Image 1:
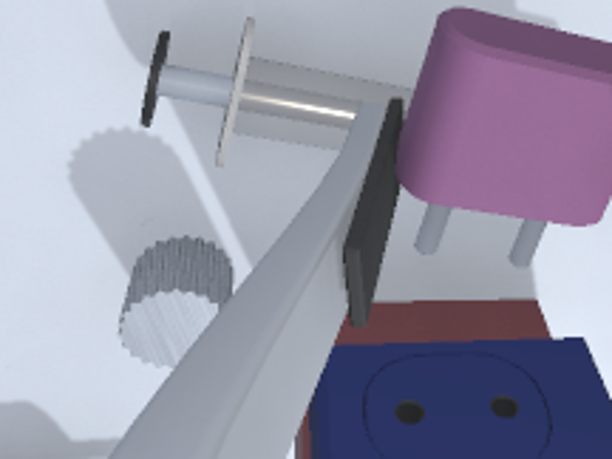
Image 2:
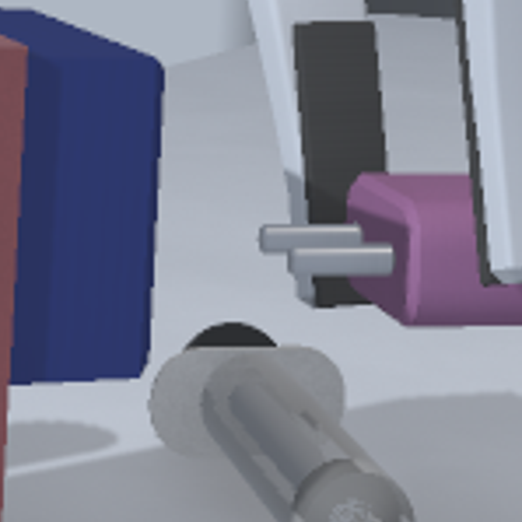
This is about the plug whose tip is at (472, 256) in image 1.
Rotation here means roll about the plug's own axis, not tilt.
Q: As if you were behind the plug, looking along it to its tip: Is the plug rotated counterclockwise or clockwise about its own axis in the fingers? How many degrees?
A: 14° counterclockwise
